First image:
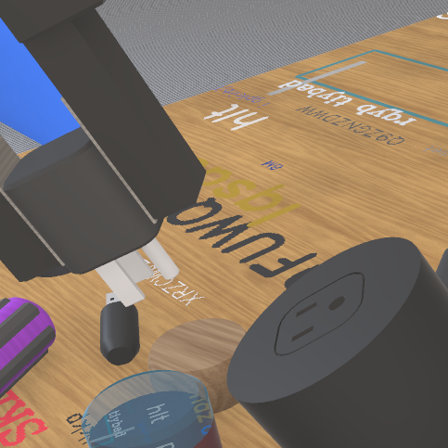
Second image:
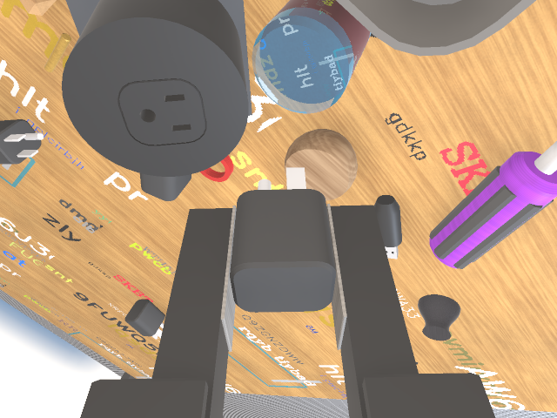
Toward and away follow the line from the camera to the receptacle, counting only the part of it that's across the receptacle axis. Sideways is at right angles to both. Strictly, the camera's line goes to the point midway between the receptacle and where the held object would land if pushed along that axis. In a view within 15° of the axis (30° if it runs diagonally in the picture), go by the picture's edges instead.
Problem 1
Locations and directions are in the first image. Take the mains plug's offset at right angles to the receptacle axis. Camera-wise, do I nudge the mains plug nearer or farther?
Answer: nearer

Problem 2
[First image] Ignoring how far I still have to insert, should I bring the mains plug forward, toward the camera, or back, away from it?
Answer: I should bring it forward.

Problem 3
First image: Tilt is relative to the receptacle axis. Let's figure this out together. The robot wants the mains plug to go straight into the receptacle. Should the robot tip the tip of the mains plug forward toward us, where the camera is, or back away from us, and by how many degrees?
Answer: Forward toward us, 4.9 degrees.

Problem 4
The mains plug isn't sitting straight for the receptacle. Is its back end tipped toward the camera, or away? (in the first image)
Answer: Toward

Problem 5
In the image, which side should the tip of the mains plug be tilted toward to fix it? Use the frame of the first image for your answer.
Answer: Right

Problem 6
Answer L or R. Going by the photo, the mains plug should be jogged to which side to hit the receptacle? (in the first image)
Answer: R

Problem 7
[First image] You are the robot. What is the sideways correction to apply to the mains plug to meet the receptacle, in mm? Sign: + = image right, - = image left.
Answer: +29.1 mm
